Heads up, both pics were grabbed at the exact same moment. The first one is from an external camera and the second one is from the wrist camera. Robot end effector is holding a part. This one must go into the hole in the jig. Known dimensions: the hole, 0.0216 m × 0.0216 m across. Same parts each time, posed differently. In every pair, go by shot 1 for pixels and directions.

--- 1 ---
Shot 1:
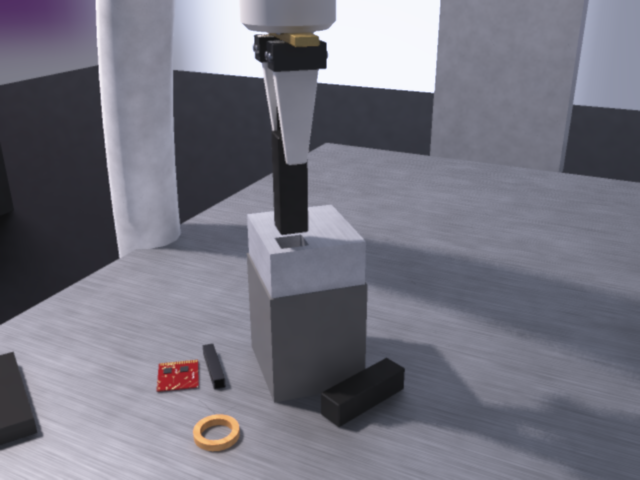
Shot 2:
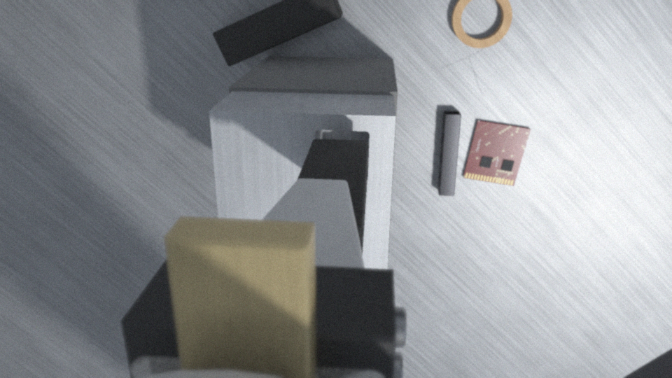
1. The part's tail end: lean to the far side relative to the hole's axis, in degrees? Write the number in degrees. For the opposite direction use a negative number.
0.0
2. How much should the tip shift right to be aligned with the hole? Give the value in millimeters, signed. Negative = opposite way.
0.0
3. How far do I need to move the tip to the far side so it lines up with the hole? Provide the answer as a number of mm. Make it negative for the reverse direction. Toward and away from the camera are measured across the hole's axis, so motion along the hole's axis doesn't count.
0.0
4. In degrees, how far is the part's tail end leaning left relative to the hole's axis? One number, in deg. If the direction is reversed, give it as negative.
0.0
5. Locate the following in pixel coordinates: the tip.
[291, 228]

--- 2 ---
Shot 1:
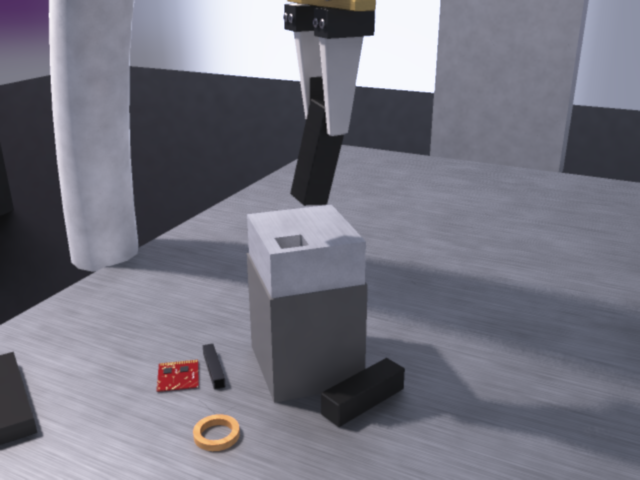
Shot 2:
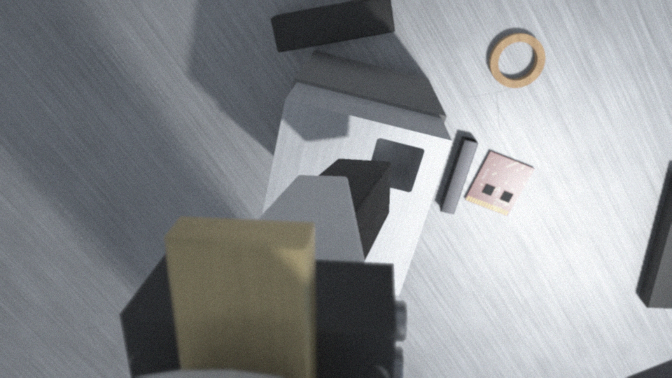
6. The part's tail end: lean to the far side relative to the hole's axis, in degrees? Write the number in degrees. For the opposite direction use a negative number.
-1.6
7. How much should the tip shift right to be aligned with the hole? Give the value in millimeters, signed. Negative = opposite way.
-13.1
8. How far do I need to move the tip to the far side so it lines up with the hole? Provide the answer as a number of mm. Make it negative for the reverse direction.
-3.8
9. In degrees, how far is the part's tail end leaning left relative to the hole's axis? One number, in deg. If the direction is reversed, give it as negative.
-12.7
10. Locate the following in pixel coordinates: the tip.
[308, 199]
